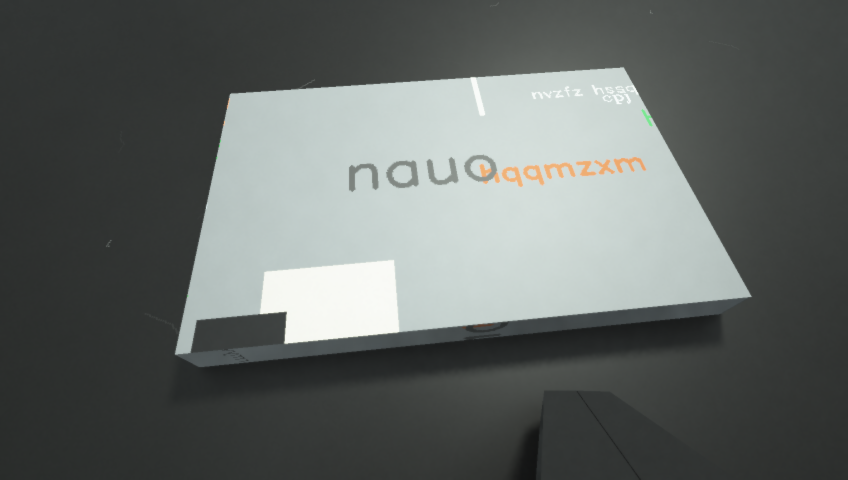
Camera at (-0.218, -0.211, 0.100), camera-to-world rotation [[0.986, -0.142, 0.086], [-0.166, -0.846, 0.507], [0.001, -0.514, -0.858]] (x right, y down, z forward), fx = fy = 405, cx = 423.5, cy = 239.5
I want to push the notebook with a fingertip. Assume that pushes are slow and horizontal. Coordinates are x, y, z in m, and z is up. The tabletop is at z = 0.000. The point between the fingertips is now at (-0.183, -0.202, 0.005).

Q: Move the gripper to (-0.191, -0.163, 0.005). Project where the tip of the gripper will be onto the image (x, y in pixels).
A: (492, 255)

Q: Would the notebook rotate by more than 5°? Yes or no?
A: No

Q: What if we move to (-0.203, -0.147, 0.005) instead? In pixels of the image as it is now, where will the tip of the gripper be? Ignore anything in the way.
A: (437, 210)

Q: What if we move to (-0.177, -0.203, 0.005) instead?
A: (599, 403)

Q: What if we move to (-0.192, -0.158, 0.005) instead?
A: (484, 237)
